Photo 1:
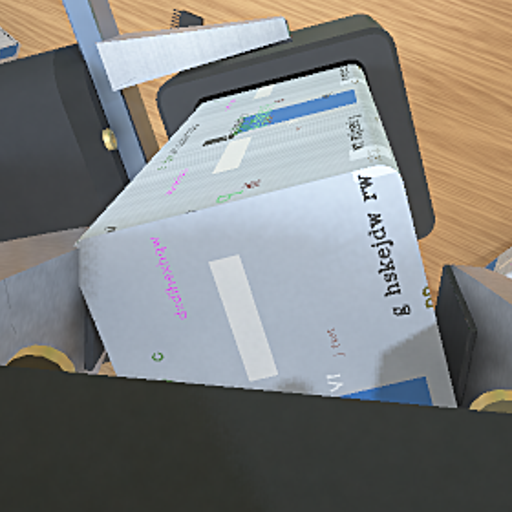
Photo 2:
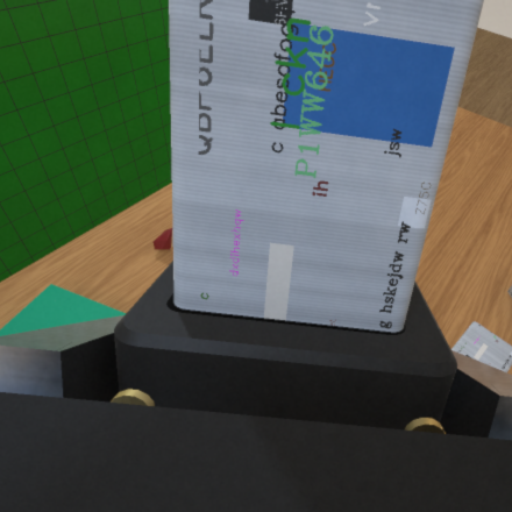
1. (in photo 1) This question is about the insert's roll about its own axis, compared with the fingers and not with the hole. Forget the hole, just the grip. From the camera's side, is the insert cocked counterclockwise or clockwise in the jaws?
counterclockwise

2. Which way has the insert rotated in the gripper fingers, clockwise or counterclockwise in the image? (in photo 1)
Counterclockwise
